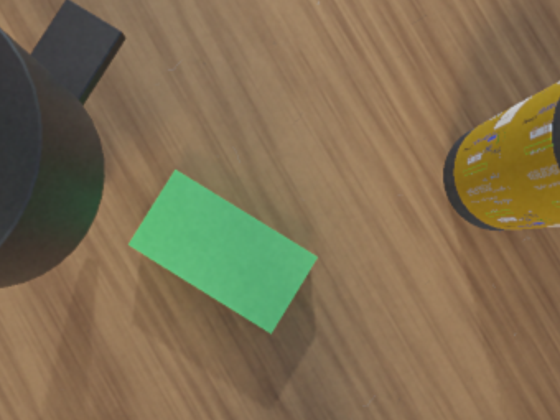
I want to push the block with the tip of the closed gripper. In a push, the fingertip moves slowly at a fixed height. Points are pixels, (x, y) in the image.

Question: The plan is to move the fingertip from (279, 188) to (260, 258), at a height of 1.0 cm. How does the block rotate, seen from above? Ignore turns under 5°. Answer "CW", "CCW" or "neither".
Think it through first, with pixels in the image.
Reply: In the image, it goes mostly down.
The center of mass is at (224, 250).
The push's line passes right of the center of mass.
Pushing down, right of the center of mass, turns it clockwise.
Answer: CW
